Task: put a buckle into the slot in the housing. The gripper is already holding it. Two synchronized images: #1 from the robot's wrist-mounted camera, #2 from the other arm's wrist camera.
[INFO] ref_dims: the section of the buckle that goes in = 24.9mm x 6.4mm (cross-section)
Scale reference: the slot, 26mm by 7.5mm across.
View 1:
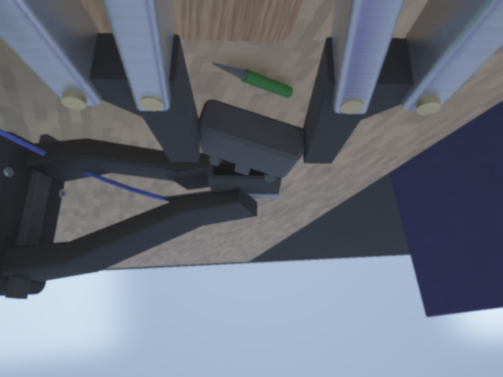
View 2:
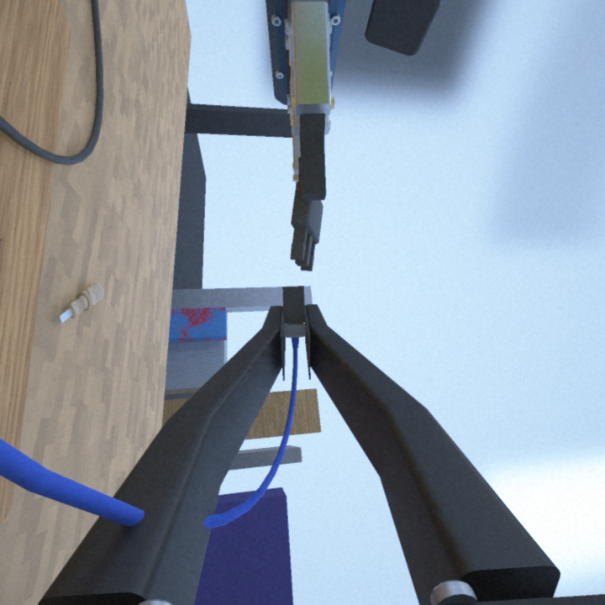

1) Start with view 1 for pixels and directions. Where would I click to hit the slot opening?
[245, 166]
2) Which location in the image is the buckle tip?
[243, 165]
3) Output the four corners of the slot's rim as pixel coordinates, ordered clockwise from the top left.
[212, 157], [278, 158], [278, 176], [211, 175]
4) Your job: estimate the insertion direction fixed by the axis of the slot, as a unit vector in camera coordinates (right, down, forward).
[-0.01, 0.35, 0.94]
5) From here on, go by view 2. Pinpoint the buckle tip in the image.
[301, 265]
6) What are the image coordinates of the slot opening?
[293, 289]
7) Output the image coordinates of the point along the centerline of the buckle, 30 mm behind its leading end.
[308, 210]
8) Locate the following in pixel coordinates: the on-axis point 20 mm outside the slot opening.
[291, 250]
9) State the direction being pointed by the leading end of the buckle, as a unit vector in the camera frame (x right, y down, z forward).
[-0.12, 0.98, -0.14]
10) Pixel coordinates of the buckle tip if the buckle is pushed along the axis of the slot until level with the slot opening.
[302, 288]
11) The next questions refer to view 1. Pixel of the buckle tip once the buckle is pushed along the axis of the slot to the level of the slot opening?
[244, 178]
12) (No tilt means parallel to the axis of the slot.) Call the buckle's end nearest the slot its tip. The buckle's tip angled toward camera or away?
away
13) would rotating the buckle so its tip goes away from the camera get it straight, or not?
no
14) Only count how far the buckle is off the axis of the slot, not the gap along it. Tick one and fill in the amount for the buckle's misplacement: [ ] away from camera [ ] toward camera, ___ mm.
Toward camera, 4.8 mm
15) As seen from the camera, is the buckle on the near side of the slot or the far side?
near
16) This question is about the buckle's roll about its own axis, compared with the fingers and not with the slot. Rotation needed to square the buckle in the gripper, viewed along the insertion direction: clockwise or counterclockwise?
Counterclockwise
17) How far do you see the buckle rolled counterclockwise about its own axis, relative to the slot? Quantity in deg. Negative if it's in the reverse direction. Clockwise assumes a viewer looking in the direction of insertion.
-16
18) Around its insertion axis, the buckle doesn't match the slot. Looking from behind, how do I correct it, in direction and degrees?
Counter-clockwise by 16°
